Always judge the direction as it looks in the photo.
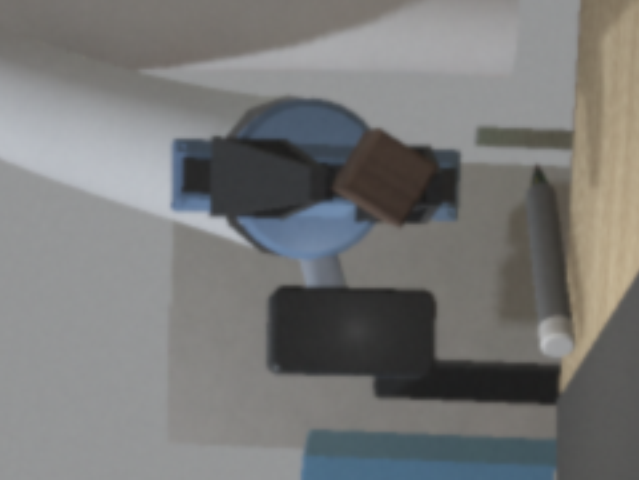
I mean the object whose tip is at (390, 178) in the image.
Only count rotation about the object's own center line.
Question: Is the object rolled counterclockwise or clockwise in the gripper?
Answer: clockwise
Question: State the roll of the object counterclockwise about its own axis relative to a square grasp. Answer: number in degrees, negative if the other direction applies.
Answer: -29.6
